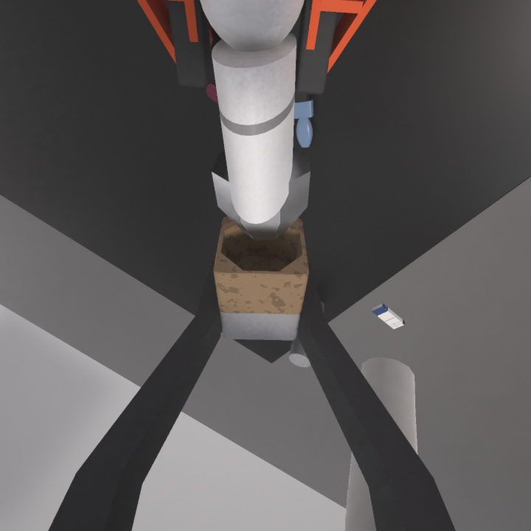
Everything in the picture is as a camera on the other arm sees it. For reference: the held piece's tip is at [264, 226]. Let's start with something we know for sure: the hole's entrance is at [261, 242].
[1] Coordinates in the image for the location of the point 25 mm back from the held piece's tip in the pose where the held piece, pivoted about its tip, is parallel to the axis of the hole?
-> [267, 149]
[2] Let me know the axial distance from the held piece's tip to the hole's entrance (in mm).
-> 5.0 mm
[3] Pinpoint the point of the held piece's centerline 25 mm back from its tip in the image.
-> [261, 149]
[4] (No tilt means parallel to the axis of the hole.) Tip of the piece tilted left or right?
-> Right
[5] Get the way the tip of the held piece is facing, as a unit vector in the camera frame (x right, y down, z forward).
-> [0.03, 0.70, 0.71]
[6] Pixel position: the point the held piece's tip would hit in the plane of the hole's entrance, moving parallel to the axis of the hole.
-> [264, 238]
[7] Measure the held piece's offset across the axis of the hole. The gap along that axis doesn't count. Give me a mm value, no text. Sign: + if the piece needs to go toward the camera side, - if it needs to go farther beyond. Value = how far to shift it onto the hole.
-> 1.7
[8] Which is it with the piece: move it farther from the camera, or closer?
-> Move it closer to the camera, 1.7 mm.
